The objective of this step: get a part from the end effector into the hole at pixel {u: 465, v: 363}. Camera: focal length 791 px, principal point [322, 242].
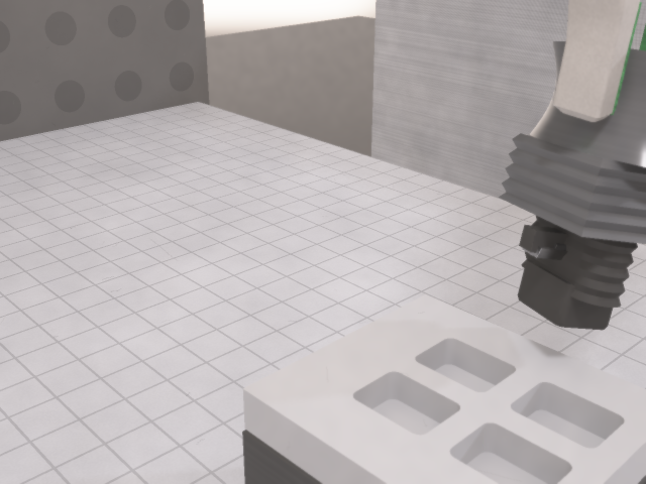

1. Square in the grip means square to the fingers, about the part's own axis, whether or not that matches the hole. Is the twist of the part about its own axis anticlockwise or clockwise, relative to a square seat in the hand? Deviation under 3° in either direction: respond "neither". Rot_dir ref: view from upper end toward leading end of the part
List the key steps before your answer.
Across its leading end, its midline runs from [536, 312] to [583, 315]
Square in the fingers, that would run from [546, 317] to [573, 310]
So it's rolled about 28° clockwise
=> Clockwise
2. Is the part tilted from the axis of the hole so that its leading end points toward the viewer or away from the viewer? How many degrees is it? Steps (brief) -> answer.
If it were straight, the part would be seen about 62° from end-on
It's seen about 75° from end-on
Its upper end leans 75 - 62 = 13° away from the viewer, so its leading end points toward the viewer
=> 13° toward
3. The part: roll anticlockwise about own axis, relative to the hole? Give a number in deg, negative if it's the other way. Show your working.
Across its leading end, its midline runs from [536, 312] to [583, 315]
Matched to the hole, that would run from [546, 317] to [573, 310]
So it's rolled about 28° clockwise
=> -28
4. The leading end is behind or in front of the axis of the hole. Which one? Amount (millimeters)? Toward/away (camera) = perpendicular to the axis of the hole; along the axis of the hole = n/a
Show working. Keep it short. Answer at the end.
Leading end at [560, 313], hole at [465, 363]
Gap along the axis ≈ 10.6 mm
Pushed straight in, it lands at [555, 346]
Its miss has a component of 30.4 px away from the viewer
Scale that way ≈ 1.86 px/mm
Offset = 30.4 / 1.86 = 16.3 mm
=> 16.3 mm behind
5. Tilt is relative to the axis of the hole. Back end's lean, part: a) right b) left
a
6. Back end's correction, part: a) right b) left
b
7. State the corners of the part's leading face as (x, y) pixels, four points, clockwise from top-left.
[515, 298], [561, 302], [607, 330], [558, 327]
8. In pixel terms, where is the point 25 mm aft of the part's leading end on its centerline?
[583, 228]
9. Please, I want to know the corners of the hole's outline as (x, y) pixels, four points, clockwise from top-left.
[411, 359], [450, 336], [519, 368], [481, 394]
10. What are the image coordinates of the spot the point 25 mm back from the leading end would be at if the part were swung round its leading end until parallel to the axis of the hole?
[571, 232]
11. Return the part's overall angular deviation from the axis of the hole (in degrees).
14
